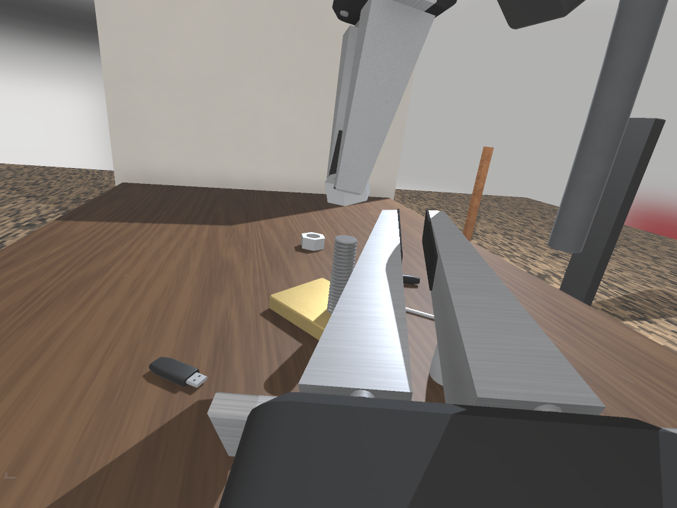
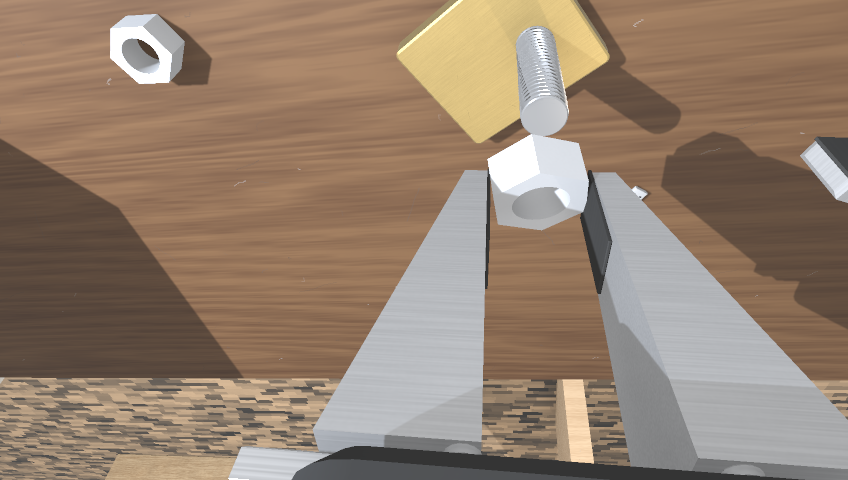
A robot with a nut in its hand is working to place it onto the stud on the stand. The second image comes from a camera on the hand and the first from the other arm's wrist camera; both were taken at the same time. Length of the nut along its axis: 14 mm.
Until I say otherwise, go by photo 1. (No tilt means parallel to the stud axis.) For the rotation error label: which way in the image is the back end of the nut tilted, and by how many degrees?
Left, 13°
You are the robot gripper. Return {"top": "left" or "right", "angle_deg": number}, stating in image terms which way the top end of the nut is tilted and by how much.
{"top": "left", "angle_deg": 13}
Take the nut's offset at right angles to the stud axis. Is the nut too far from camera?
Yes
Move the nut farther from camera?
No
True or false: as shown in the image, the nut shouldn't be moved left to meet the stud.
True
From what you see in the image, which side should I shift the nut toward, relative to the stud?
The right
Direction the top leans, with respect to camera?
Toward the camera.
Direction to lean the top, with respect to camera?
Away from the camera.
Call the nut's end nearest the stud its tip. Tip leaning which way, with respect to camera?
Away from the camera.
